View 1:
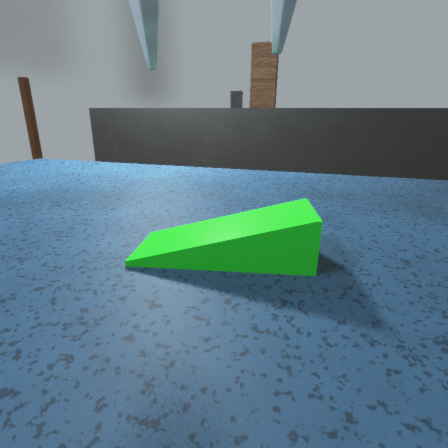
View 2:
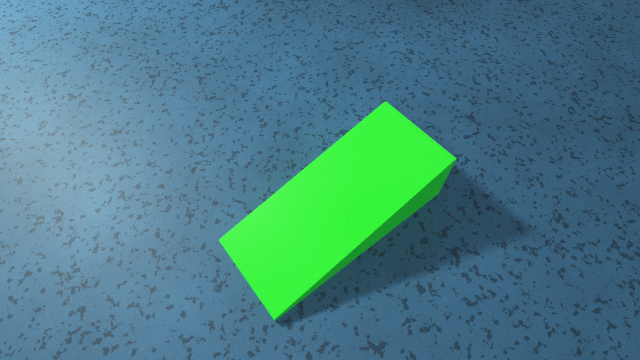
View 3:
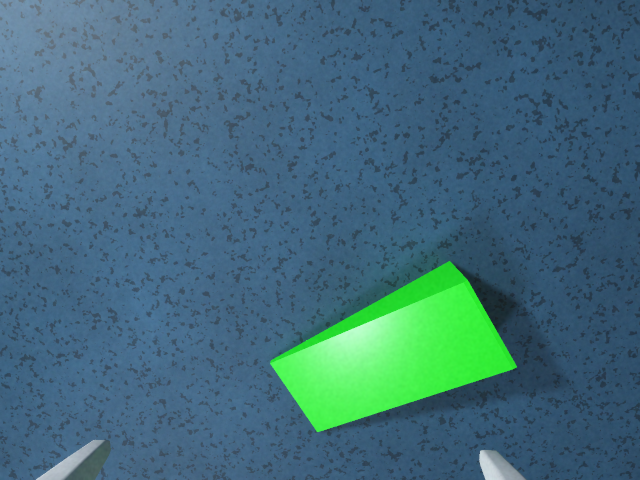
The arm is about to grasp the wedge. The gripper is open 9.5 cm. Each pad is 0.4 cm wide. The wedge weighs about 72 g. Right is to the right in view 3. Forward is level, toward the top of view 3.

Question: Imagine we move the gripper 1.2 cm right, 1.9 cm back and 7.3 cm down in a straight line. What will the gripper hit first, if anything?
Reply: Nothing
